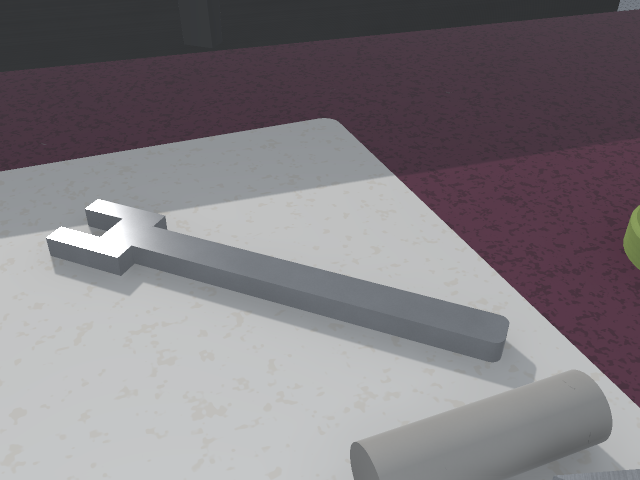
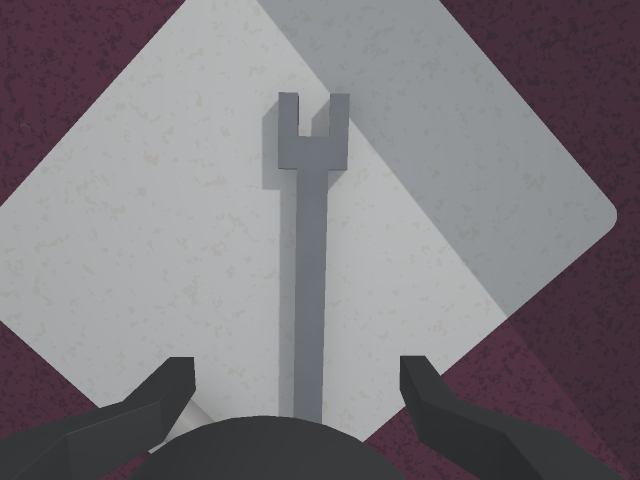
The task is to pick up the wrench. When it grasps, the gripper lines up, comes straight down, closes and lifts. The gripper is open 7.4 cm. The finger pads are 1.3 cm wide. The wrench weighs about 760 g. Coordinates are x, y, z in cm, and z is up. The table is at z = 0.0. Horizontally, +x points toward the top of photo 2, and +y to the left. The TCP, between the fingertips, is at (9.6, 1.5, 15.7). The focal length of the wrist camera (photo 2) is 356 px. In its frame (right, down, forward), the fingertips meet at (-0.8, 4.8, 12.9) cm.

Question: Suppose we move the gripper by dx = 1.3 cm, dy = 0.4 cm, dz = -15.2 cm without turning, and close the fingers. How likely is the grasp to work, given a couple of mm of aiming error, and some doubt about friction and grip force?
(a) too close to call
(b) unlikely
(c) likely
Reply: c

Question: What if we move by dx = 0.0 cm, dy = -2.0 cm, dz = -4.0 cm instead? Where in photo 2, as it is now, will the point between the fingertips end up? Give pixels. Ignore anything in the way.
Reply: (345, 330)

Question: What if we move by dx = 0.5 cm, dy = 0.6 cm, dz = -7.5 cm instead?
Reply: (295, 297)

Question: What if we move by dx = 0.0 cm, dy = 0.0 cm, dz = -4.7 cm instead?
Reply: (303, 324)

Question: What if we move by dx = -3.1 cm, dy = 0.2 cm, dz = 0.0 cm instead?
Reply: (293, 451)
